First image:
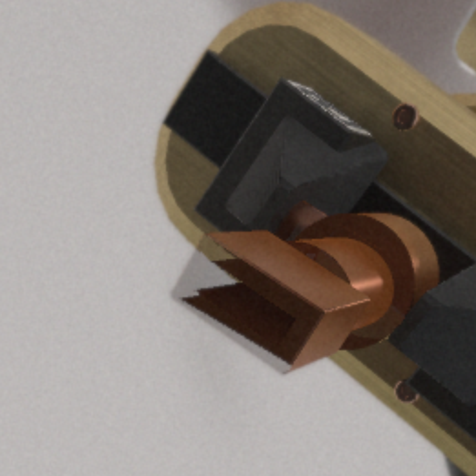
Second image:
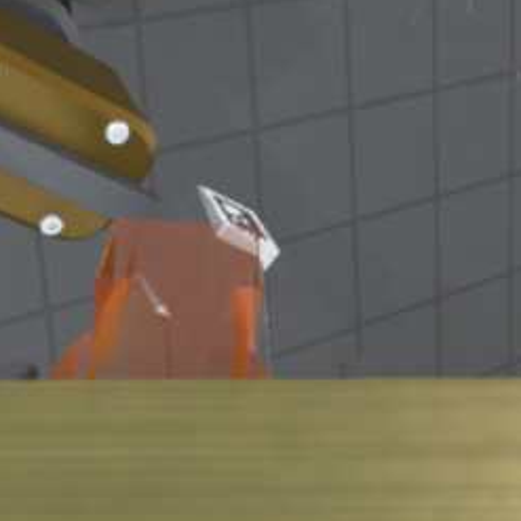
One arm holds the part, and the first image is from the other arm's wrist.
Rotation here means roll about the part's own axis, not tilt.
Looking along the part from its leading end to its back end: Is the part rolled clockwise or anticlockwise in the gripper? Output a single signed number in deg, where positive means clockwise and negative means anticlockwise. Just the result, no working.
-5.1

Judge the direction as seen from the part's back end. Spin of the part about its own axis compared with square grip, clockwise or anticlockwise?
clockwise

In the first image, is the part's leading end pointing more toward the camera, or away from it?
toward

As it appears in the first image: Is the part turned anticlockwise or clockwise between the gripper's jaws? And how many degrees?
5.1° anticlockwise

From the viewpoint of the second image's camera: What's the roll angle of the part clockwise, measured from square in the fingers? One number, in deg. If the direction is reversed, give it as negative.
+5.1
